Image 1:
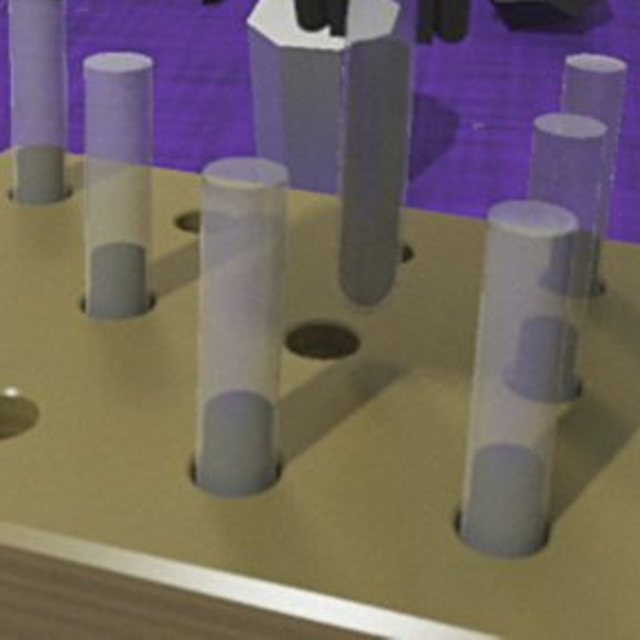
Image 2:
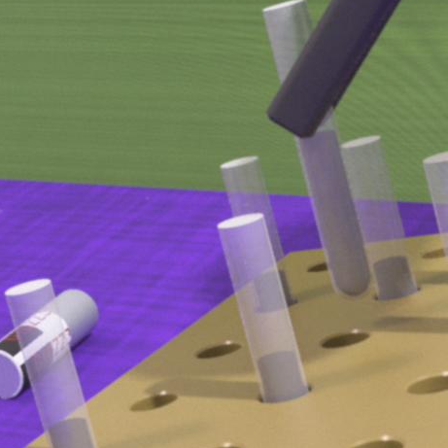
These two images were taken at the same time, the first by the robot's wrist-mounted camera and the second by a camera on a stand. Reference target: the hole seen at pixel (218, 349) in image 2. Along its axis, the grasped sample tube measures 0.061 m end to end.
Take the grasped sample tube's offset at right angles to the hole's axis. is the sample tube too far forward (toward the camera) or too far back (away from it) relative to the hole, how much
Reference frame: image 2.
too far forward, 9.5 mm
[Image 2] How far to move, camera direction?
9.5 mm away from the camera.
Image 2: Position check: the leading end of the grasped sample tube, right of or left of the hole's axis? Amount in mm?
29.7 mm right
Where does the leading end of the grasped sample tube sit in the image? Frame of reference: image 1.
(364, 309)
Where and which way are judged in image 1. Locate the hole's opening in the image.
(383, 249)
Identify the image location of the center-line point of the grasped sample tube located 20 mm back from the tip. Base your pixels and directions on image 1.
(373, 159)
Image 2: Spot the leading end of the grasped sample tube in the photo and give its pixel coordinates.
(357, 298)
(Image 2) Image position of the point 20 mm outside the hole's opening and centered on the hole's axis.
(194, 259)
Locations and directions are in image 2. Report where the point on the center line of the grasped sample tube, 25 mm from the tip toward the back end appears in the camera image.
(327, 179)
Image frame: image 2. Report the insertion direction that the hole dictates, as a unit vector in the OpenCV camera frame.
[0.27, 0.95, 0.16]
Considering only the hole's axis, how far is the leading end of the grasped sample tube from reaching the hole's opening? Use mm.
6.2 mm
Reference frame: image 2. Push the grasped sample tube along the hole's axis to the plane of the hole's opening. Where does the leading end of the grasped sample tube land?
(365, 327)
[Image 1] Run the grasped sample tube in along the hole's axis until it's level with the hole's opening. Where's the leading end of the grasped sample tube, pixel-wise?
(362, 354)
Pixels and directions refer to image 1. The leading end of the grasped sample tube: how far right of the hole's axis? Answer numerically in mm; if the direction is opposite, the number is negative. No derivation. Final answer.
-2.0
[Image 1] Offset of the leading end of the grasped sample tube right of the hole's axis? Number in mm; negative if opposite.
-2.0
